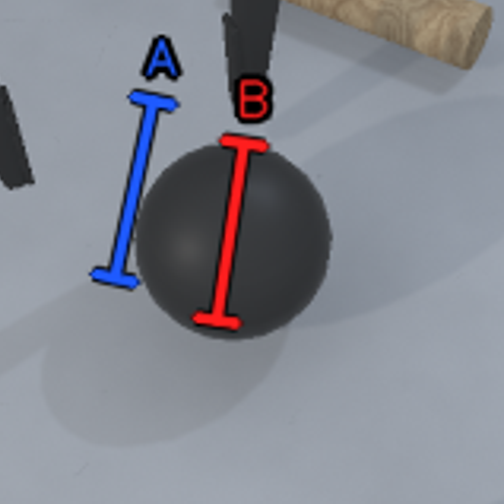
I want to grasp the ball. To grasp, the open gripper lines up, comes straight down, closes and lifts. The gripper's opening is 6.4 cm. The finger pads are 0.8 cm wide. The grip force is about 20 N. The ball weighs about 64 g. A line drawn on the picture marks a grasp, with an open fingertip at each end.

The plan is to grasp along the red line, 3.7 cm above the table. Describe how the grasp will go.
It's held firmly, and lifts cleanly.
